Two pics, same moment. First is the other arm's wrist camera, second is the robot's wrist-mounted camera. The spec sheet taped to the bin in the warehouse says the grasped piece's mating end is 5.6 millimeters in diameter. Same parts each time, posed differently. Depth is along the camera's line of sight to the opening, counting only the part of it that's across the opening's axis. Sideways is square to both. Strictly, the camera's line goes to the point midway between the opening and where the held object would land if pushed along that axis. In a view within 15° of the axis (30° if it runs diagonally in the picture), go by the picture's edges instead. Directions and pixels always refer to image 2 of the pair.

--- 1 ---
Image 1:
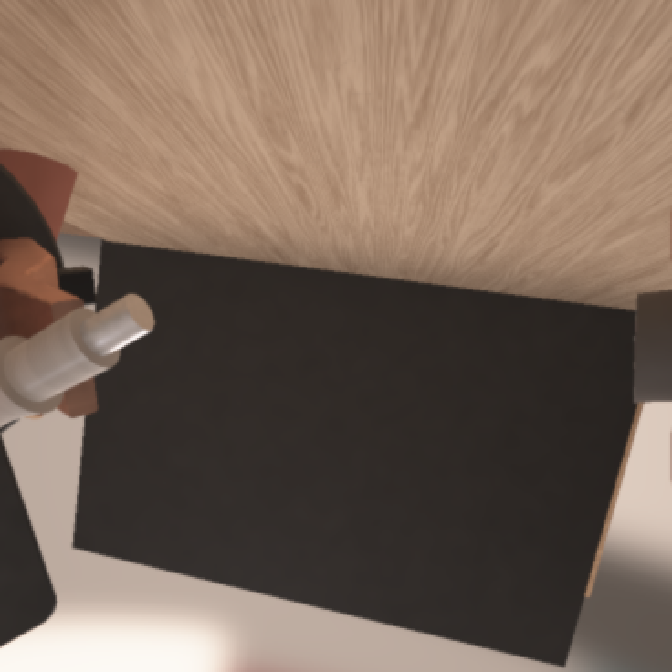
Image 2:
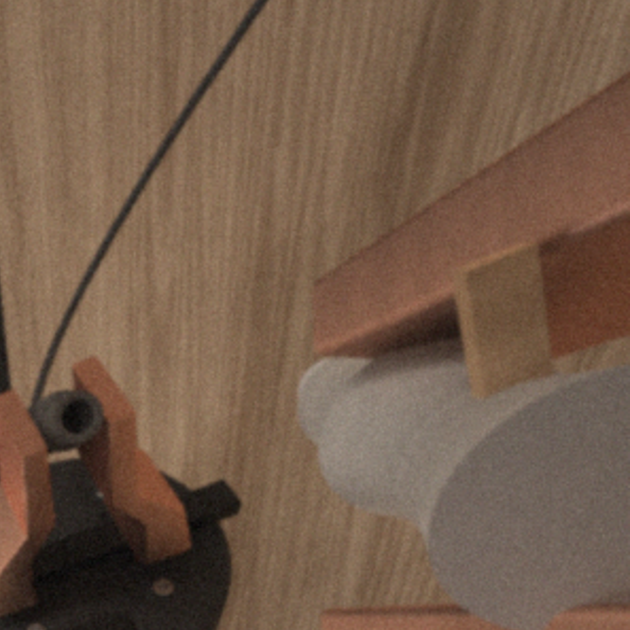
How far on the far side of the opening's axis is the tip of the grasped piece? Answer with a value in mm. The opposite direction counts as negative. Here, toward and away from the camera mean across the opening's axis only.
8.9

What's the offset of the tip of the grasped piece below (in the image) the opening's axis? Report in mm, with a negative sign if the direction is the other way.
4.1

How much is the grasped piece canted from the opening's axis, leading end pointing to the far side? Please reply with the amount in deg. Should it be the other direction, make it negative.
19
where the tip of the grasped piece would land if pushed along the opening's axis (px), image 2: (128, 426)

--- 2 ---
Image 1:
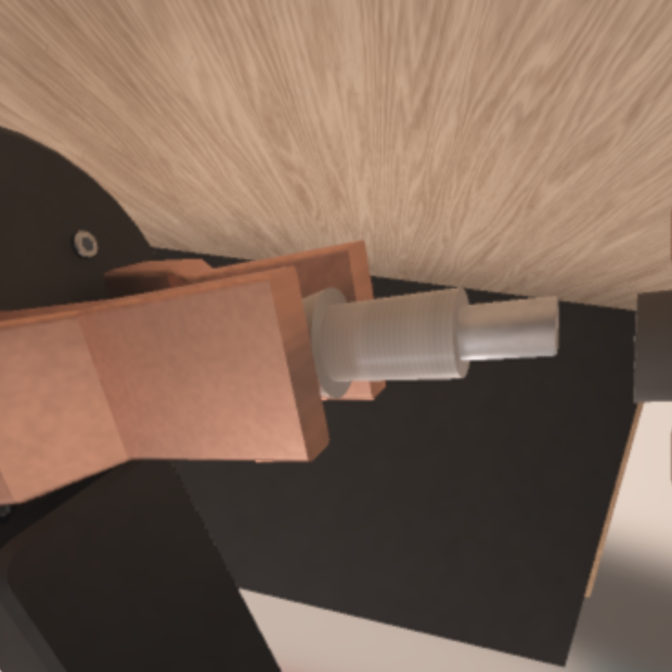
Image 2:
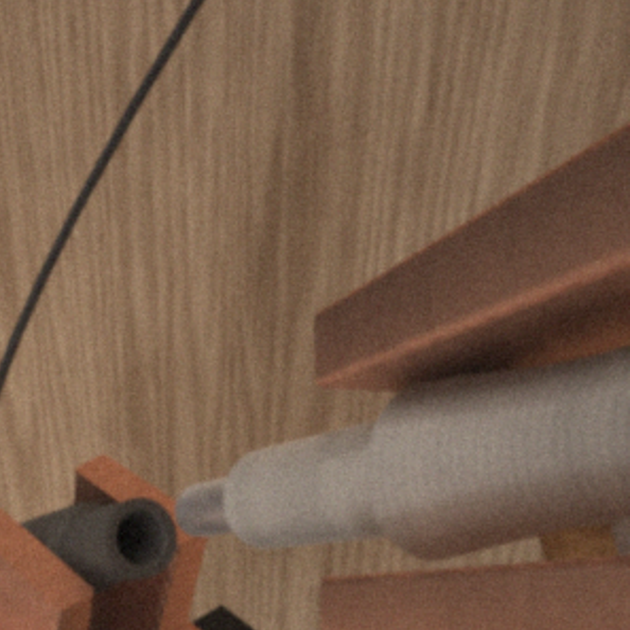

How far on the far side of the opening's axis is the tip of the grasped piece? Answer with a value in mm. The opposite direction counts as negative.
2.4

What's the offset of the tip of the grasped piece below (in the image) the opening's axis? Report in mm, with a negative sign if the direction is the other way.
-1.6

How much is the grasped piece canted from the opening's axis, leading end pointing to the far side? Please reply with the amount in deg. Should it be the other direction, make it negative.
0
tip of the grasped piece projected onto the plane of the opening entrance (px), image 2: (157, 520)

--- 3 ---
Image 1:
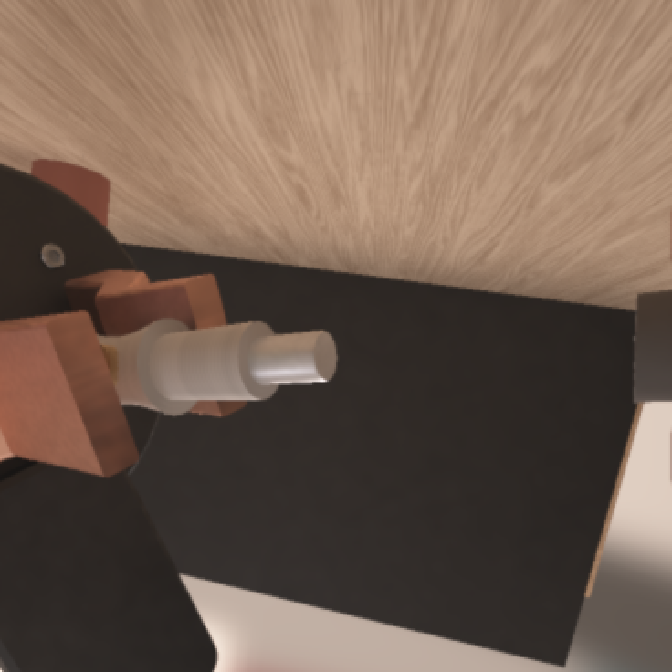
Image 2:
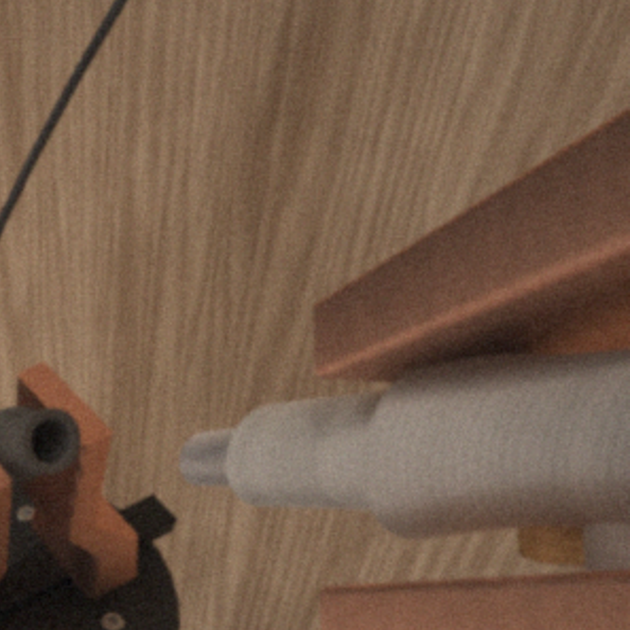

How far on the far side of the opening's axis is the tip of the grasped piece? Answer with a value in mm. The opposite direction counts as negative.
2.0

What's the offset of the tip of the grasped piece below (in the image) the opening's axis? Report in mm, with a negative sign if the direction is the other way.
3.6

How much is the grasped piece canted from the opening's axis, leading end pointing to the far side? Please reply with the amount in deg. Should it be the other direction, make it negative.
0
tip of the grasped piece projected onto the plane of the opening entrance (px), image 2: (64, 465)

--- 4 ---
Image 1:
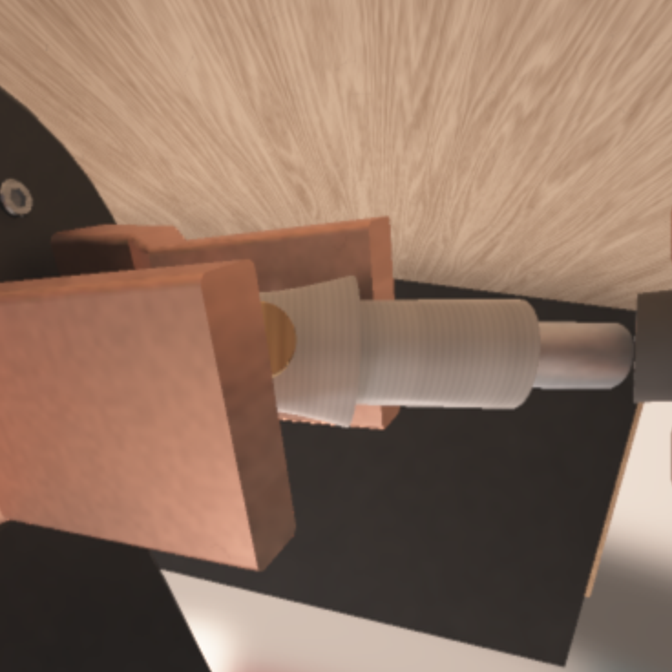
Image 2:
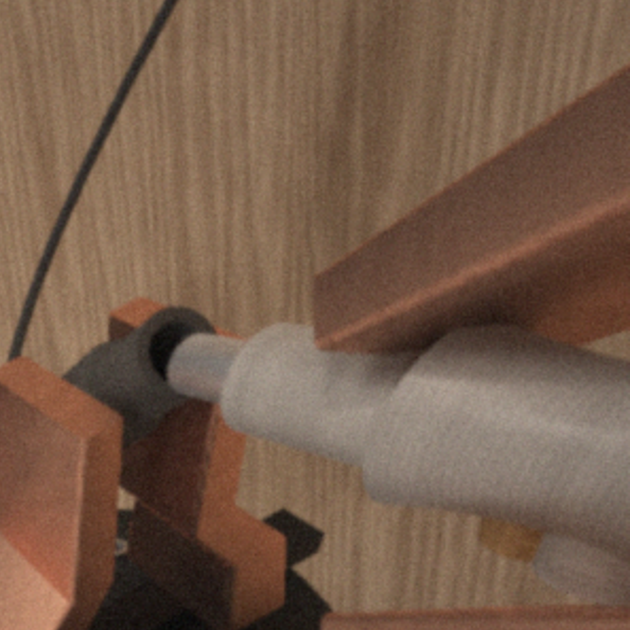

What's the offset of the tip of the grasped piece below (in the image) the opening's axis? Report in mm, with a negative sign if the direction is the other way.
1.5
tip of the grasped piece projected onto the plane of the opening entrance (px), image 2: (179, 369)

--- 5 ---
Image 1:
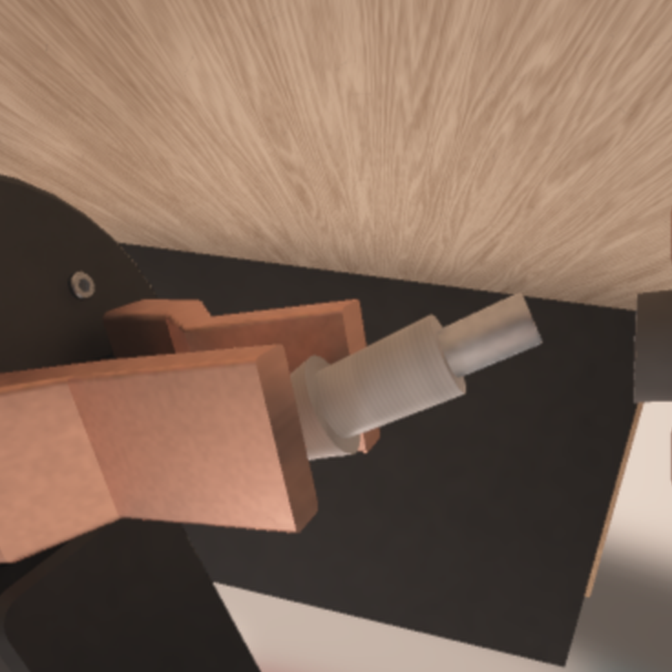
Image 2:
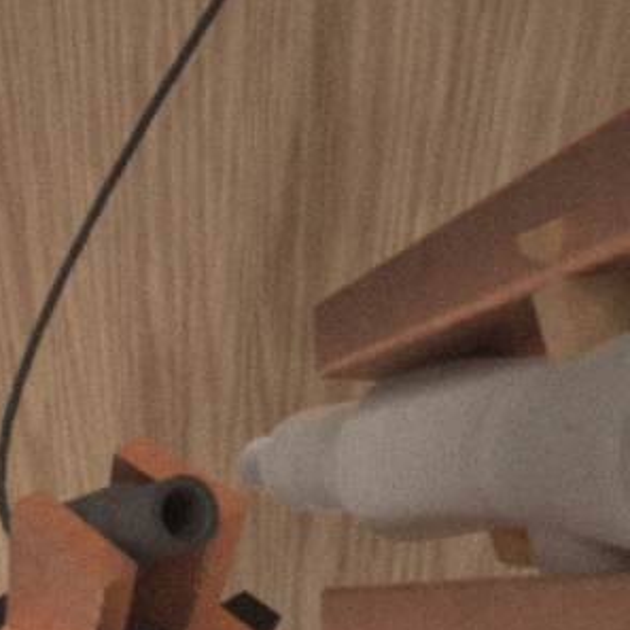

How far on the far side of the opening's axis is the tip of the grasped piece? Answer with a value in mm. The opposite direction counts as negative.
3.5

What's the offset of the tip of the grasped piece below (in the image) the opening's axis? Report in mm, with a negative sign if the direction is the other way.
-3.1

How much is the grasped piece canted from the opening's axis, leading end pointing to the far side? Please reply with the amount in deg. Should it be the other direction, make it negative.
21
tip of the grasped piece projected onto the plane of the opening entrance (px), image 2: (204, 481)
